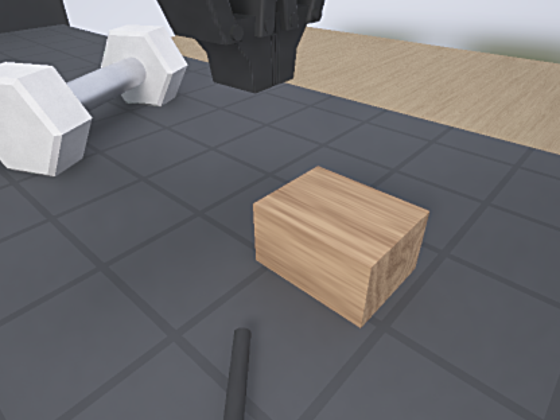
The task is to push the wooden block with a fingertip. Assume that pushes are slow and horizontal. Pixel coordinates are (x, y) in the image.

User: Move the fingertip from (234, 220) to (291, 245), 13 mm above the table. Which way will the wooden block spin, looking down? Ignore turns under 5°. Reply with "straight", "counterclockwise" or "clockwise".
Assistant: counterclockwise

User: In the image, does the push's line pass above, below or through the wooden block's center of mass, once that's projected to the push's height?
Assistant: Below it

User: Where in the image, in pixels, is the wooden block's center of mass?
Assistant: (336, 237)

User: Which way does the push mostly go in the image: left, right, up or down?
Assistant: right
